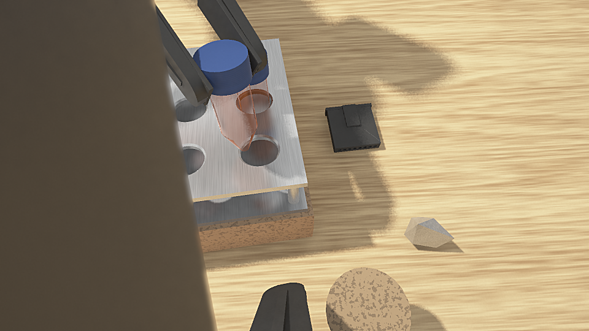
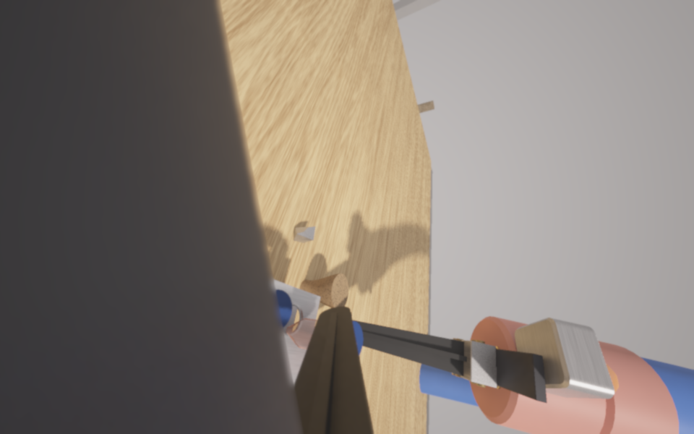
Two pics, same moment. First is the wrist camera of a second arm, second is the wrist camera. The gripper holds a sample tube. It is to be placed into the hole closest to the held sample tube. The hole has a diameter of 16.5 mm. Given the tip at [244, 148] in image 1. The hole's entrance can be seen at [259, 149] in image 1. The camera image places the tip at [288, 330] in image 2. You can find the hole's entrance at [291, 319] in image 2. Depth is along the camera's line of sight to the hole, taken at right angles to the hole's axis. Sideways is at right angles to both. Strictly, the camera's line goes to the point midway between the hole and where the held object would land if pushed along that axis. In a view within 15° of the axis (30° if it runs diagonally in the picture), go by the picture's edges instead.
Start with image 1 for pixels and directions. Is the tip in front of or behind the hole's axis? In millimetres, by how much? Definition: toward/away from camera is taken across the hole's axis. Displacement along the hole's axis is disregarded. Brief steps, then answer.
Image 1: tip at [244, 148], hole at [259, 149]
Image 2: tip at [288, 330], hole at [291, 319]
Let g be the gap along the axis, d the offset away from image 1's camera, and s the offset to the right in image 1
s ≈ -5.9 mm
In image 1 it looks 1.8 mm out along the axis: 0.66 g + 0.75 d + 0.02 s = 1.8
In image 2 it looks -0.7 mm out along the axis: 0.66 g - 0.76 d = -0.7
Solving: g = 0.9 mm, d = 1.7 mm
Answer: 1.7 mm behind
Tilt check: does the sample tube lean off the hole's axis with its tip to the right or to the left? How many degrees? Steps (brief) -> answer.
Tip at [244, 148]
30 mm back along its center line: [230, 93]
If it were straight, that would be at [231, 93]
The difference has a component of 1.2 px to the left
At about 2.84 px/mm, that's 1.2 / 2.84 = 0.4 mm
Its rear end leans asin(0.4 / 30) = 1° that way, so its tip points to the right
Answer: 1 degree right
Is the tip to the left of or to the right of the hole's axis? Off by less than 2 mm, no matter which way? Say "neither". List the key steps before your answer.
Tip at [244, 148], hole at [259, 149]
Gap along the axis ≈ 0.9 mm
Pushed straight in, it lands at [244, 149]
Its miss has a component of 13.8 px to the left
Scale that way ≈ 2.34 px/mm
Offset = 13.8 / 2.34 = 5.9 mm
Answer: Left
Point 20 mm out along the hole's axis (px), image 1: [252, 116]
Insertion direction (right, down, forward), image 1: [0.03, 0.61, 0.79]
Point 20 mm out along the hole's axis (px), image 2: [315, 321]
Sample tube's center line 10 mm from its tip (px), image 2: [300, 332]
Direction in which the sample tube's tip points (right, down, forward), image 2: [-0.78, 0.16, 0.61]
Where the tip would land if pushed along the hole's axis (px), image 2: [287, 329]
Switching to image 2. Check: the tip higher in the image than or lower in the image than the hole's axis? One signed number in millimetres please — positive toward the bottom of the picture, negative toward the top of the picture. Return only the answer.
5.9
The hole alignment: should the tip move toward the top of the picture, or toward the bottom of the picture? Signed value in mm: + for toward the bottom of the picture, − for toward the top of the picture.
-5.9
